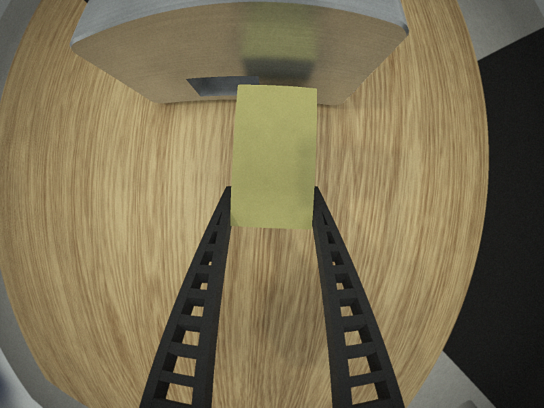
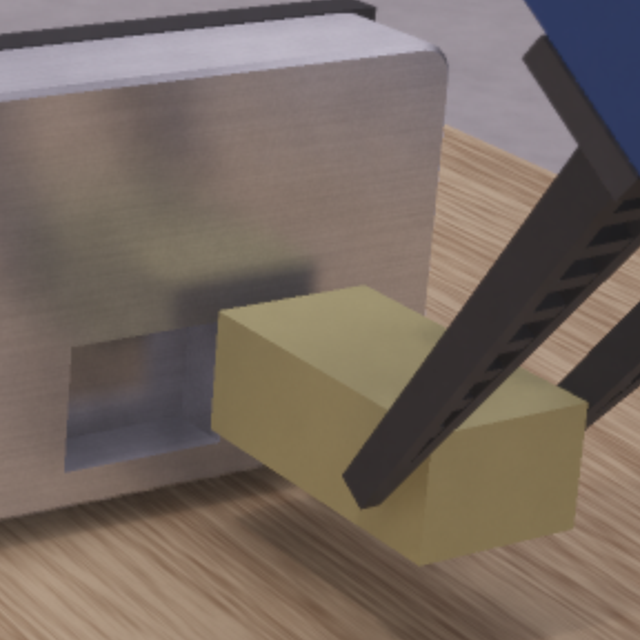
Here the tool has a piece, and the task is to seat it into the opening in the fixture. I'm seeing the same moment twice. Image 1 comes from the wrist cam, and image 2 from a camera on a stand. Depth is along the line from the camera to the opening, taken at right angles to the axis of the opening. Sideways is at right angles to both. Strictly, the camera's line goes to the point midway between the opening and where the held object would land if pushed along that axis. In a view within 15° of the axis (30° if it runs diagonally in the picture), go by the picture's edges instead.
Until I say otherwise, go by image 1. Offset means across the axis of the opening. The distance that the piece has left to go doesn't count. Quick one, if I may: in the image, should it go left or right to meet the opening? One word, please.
left
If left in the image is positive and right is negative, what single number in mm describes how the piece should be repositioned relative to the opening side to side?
+25.0 mm
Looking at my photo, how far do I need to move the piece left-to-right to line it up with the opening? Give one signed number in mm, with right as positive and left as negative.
-25.0 mm
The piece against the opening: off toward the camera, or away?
toward the camera
